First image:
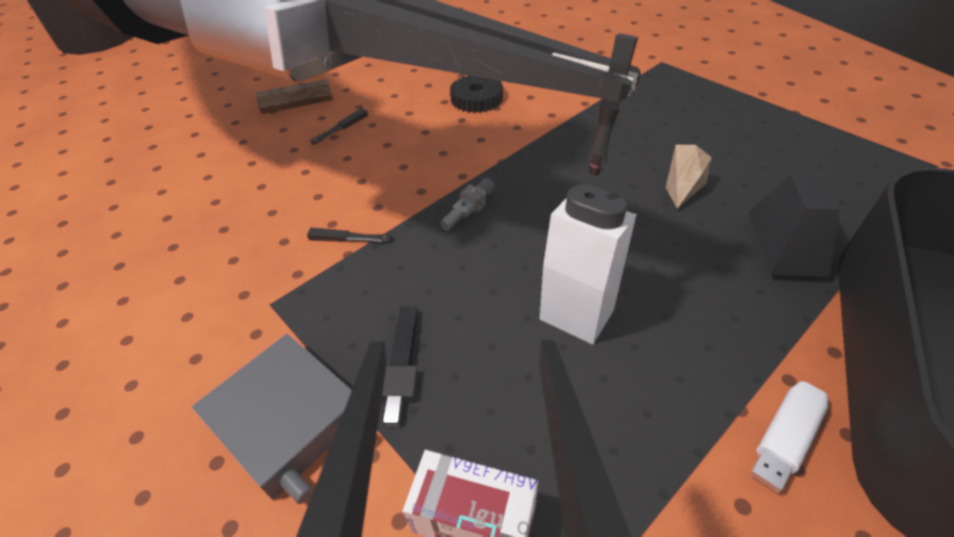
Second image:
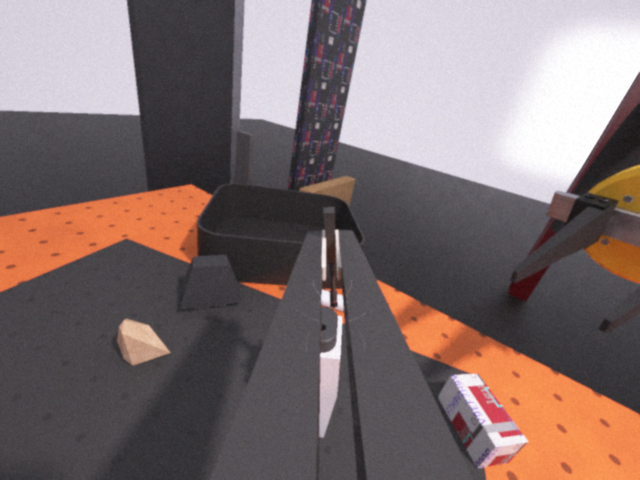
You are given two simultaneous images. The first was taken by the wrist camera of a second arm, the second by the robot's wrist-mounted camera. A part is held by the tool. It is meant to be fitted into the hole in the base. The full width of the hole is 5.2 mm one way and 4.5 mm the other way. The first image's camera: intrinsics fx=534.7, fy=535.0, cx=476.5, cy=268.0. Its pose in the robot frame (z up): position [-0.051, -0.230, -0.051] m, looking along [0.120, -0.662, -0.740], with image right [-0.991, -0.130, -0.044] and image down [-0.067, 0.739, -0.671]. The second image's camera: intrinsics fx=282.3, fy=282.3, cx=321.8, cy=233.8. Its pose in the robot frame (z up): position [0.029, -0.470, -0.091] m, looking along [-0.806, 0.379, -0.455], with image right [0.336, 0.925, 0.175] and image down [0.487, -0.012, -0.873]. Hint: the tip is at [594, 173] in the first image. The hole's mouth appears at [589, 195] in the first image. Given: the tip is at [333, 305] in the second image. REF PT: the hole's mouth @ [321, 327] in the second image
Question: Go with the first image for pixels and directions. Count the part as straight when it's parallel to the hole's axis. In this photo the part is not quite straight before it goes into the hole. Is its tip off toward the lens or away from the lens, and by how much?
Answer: Toward the lens, 4.8°
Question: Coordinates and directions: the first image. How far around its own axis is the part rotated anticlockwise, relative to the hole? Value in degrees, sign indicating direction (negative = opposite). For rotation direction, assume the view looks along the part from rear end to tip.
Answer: 5.0
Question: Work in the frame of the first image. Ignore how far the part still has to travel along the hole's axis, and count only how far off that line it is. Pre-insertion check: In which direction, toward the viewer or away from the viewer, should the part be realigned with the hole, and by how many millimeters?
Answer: Away from the viewer, 6 mm
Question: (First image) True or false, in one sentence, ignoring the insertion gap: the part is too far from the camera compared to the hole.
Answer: False, it is not too far from the camera.
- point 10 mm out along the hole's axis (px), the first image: [593, 175]
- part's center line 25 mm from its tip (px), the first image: [608, 113]
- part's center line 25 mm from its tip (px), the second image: [331, 264]
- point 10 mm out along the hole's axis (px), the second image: [322, 313]
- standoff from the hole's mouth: 14 mm
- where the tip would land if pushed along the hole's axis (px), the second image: [332, 326]
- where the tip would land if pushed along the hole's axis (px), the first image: [587, 202]
